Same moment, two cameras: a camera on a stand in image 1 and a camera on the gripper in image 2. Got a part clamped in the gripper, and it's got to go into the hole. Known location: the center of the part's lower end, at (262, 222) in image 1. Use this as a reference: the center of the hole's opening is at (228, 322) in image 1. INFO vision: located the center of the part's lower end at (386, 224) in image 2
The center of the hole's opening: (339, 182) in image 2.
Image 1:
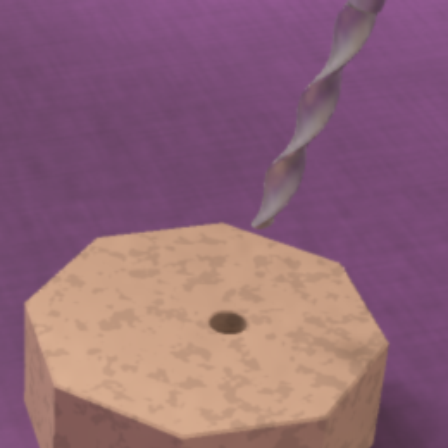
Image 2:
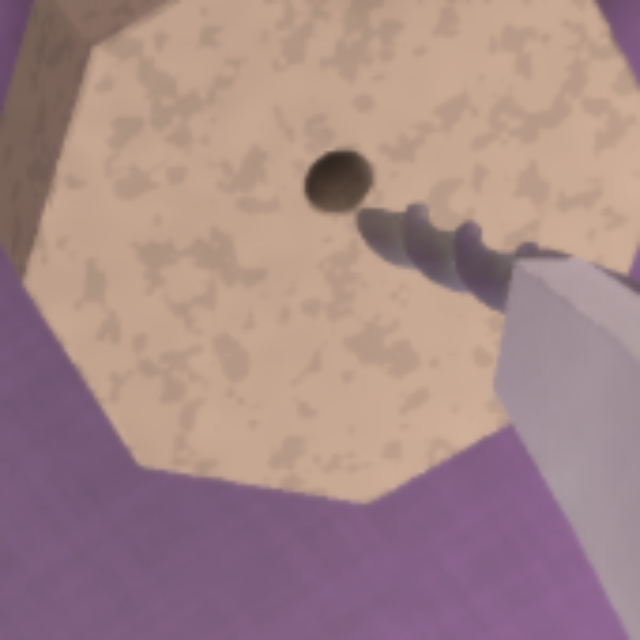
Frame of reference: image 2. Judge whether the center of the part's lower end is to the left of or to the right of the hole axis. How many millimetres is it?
1.8 mm left

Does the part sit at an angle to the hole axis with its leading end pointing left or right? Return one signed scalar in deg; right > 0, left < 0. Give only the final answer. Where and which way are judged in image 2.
5

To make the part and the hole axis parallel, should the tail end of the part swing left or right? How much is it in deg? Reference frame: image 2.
5 degrees right

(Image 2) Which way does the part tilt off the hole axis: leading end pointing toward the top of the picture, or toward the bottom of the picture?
down

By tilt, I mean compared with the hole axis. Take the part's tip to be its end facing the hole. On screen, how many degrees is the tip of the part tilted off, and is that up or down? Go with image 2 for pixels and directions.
15°, down

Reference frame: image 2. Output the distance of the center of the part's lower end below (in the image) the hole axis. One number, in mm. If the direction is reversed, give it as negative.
-2.4
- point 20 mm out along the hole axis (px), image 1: (241, 175)
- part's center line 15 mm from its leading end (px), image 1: (314, 111)
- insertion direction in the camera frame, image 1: [0.02, 0.78, 0.63]
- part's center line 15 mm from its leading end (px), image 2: (462, 255)
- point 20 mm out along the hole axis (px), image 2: (451, 306)
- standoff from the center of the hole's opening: 13.3 mm
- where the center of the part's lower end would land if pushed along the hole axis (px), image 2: (316, 147)
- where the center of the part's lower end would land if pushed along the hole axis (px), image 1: (252, 318)

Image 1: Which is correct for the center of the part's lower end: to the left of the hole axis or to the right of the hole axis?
right
